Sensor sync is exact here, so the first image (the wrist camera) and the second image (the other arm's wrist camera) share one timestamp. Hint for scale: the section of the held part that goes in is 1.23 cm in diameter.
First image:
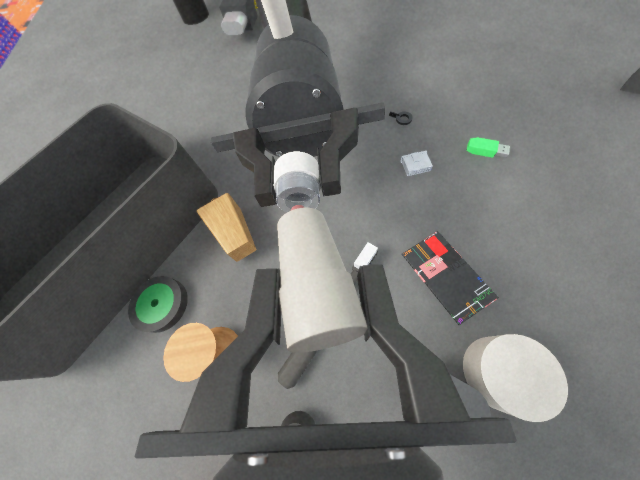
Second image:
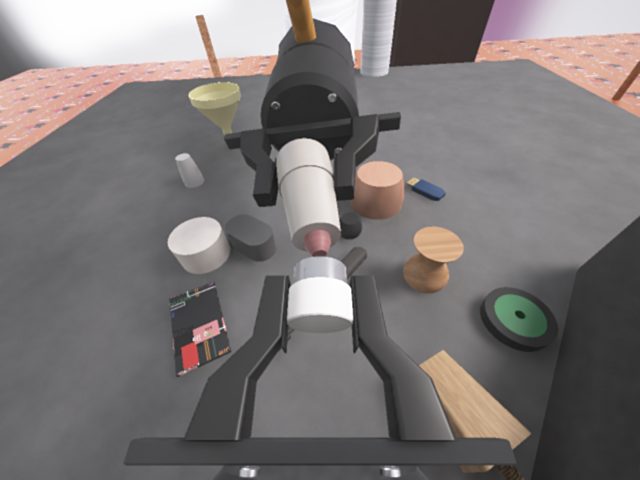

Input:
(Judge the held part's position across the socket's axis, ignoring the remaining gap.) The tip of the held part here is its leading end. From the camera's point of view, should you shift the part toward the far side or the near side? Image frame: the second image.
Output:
The far side
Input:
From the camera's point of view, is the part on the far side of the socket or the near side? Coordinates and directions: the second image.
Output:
The near side
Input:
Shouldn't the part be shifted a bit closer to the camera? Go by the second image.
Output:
No
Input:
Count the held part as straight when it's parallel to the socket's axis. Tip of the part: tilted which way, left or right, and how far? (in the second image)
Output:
9° to the right
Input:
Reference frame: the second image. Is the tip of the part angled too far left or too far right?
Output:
Too far right
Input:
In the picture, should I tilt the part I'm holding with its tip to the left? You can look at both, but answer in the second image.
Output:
Yes
